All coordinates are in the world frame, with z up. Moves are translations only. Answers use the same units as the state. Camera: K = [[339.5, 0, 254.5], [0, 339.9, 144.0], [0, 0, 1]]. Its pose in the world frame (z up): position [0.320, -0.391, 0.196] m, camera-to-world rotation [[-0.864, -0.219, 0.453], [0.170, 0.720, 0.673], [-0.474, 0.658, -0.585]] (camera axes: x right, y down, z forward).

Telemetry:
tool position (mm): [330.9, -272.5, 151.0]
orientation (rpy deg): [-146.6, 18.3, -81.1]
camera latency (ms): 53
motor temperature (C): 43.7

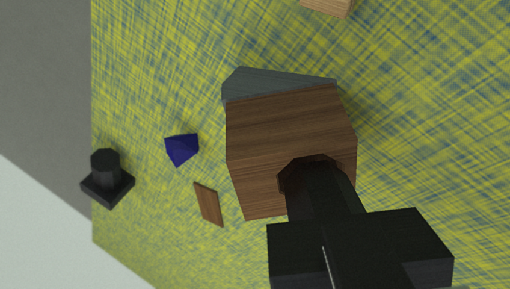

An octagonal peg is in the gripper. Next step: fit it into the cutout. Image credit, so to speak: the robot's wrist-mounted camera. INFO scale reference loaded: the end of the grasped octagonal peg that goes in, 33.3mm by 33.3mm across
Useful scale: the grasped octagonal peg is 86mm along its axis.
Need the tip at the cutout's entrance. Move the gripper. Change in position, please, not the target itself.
[5.2, 0.1, -5.9]
